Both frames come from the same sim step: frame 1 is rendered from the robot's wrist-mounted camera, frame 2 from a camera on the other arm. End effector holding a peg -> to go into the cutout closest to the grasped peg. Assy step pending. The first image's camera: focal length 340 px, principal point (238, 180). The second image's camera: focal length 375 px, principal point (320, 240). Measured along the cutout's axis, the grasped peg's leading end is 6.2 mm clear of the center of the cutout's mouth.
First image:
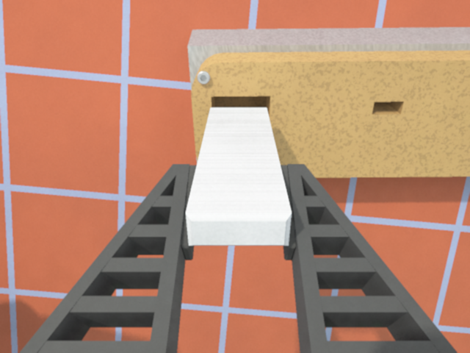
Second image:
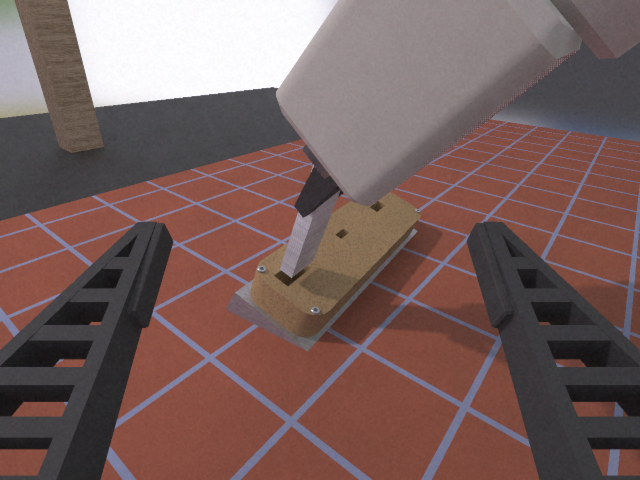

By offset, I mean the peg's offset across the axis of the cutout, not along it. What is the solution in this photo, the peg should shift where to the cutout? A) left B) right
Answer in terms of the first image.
B

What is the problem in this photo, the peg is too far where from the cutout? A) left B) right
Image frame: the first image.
A

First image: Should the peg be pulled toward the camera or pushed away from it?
pulled

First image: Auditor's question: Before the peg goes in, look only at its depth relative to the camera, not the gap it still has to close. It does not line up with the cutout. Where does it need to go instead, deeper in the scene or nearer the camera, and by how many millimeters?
Nearer the camera, 1.3 mm

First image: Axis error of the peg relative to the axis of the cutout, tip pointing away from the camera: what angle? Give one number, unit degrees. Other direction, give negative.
1
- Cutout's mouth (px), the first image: (240, 109)
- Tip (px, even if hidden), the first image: (238, 117)
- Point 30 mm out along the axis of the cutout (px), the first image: (241, 138)
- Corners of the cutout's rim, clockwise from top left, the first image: (211, 96), (270, 96), (269, 121), (212, 122)
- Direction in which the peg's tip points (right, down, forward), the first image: [0.00, -0.49, 0.87]
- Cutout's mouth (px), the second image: (293, 271)
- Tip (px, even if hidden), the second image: (296, 266)
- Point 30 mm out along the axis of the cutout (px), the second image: (306, 234)
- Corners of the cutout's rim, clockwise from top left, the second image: (273, 275), (297, 258), (311, 267), (287, 286)
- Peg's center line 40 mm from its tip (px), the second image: (315, 213)
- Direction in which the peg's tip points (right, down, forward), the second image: [-0.29, 0.74, 0.60]
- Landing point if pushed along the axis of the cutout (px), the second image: (293, 273)
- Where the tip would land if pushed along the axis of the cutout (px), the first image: (238, 112)
